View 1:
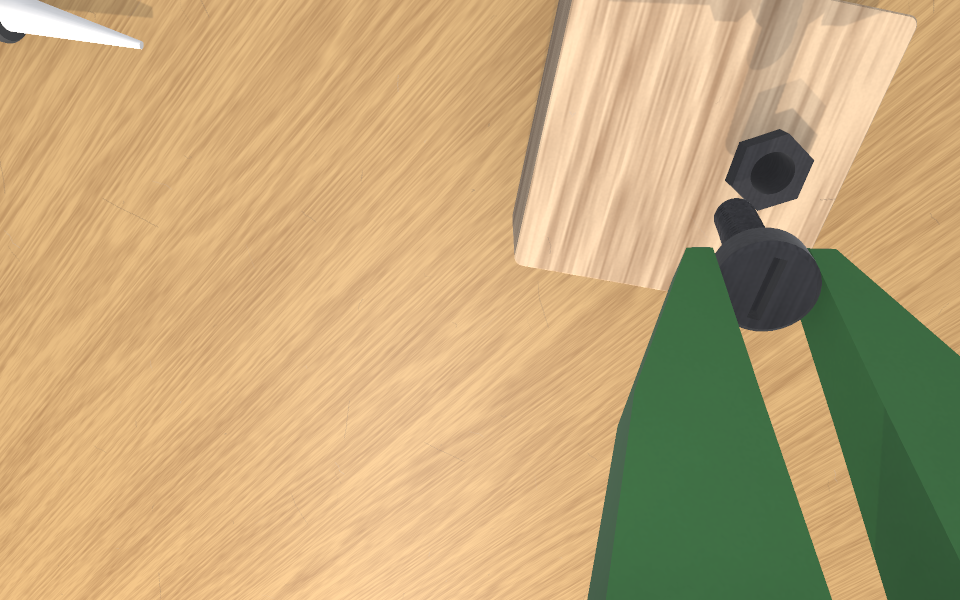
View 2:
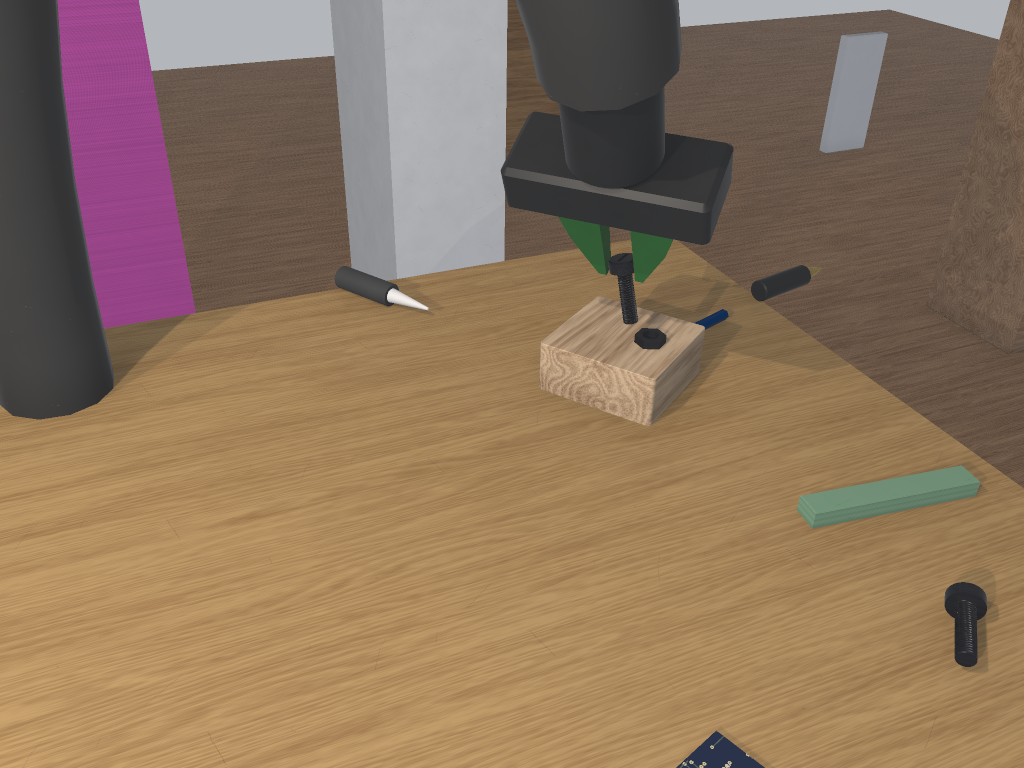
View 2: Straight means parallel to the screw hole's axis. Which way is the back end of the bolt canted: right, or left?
It's canted left.
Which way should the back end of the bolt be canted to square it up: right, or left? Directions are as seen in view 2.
It should be canted right.
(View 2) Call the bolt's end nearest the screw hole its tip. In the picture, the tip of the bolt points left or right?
right
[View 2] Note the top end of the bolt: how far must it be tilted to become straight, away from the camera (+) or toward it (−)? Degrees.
-3°
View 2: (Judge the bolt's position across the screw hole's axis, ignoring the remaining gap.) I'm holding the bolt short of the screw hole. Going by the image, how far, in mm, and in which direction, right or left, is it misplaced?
13.8 mm, left
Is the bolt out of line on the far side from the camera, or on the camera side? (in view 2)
On the camera side, 5.0 mm.
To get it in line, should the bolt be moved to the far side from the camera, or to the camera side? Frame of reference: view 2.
To the far side from the camera, 5.0 mm.
